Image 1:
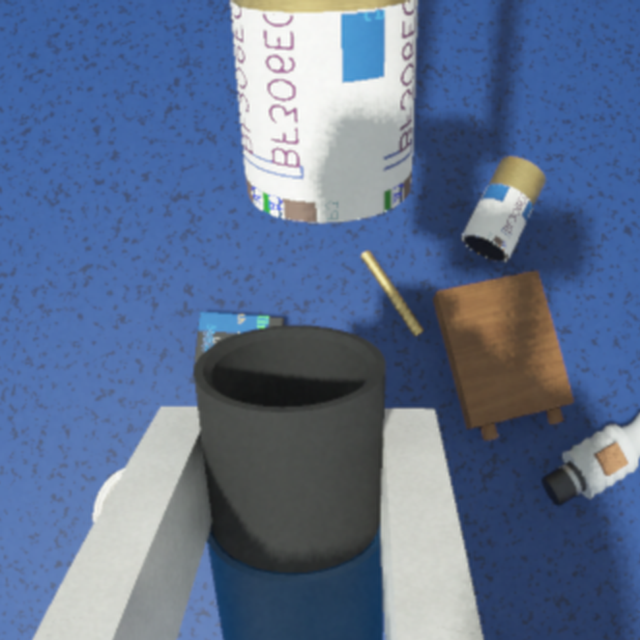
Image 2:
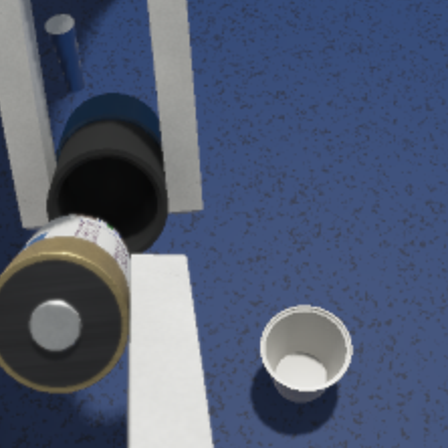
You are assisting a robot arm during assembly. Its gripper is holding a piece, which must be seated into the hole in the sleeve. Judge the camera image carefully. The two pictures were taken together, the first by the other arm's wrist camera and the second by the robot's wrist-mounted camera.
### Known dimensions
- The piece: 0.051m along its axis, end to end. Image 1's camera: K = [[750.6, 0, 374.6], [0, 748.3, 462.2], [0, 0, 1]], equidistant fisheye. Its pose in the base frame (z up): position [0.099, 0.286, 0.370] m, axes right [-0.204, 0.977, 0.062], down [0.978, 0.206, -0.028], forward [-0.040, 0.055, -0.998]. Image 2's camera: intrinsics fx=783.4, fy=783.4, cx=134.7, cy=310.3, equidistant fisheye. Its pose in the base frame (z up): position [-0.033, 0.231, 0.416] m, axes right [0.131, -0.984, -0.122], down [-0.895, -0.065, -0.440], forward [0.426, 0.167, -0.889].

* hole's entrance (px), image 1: (289, 363)
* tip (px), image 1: (329, 185)
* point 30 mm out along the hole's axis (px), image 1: (284, 193)
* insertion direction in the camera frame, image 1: [-0.02, 0.82, 0.56]
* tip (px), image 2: (76, 268)
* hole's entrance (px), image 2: (107, 207)
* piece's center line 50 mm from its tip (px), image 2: (55, 325)
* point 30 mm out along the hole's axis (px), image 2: (103, 250)
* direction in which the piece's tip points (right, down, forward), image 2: [0.00, -0.25, 0.97]
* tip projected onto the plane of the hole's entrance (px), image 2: (84, 223)
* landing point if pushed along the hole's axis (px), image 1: (329, 354)
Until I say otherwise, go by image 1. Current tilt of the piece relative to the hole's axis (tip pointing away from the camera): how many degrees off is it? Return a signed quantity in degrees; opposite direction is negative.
13
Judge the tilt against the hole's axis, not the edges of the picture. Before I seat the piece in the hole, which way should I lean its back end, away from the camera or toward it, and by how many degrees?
Away from the camera, by 13 degrees.
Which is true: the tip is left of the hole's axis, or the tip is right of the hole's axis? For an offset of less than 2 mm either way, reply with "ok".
right
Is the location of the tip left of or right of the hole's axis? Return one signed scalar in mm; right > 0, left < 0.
7.0
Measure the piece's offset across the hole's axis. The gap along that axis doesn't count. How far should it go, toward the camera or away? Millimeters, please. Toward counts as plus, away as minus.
+3.4 mm
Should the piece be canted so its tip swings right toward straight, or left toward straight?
Left
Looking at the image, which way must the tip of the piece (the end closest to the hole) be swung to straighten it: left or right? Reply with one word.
left
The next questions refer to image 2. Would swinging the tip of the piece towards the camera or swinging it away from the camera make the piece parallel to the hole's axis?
towards
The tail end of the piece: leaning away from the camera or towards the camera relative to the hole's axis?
towards
